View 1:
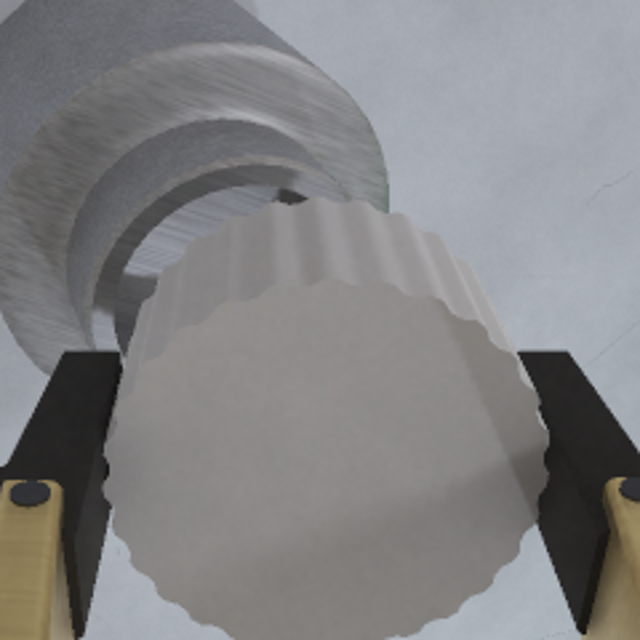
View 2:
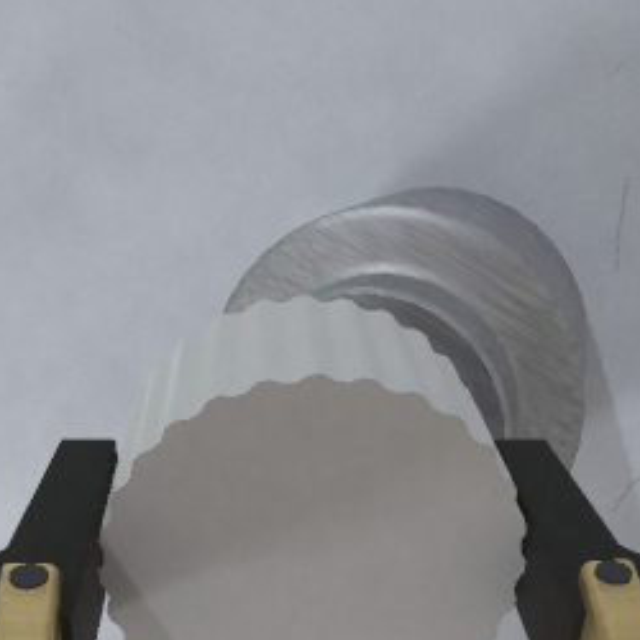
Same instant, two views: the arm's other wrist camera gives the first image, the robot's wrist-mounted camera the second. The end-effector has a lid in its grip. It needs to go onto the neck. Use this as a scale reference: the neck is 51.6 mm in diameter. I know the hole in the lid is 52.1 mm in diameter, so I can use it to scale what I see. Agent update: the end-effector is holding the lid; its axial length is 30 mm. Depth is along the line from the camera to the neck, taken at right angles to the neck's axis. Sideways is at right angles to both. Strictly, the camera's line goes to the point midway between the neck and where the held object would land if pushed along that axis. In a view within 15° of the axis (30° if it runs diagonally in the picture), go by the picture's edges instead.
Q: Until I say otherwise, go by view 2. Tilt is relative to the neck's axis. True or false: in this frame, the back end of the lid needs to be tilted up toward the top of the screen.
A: True

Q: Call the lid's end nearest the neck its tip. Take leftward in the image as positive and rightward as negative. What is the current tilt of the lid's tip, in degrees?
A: 20°

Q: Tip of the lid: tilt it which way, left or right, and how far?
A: 20° to the right

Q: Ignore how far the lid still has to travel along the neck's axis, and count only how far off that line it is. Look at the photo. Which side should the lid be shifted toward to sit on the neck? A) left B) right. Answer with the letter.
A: B

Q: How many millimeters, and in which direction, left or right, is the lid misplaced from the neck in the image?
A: 4.7 mm, left
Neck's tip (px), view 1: [237, 300]
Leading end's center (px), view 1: [316, 377]
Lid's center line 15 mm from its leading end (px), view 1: [322, 428]
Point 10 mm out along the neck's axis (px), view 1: [257, 332]
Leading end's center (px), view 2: [303, 468]
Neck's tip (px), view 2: [365, 431]
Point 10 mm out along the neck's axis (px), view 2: [352, 448]
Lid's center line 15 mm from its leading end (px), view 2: [308, 517]
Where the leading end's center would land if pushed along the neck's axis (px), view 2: [340, 425]
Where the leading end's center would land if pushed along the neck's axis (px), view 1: [263, 298]
